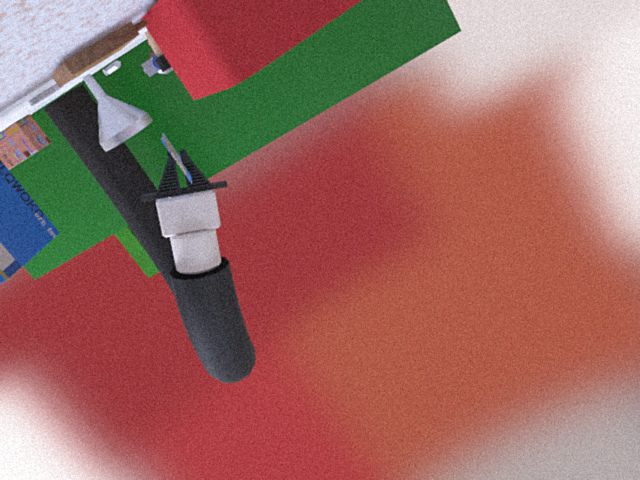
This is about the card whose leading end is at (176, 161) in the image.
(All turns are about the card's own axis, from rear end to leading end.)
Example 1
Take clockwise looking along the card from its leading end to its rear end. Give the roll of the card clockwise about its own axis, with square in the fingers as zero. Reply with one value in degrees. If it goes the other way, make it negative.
-23.7

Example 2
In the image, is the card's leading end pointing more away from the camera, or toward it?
Toward

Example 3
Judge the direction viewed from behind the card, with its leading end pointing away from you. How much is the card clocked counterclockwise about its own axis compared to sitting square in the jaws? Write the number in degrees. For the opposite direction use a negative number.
-23.7
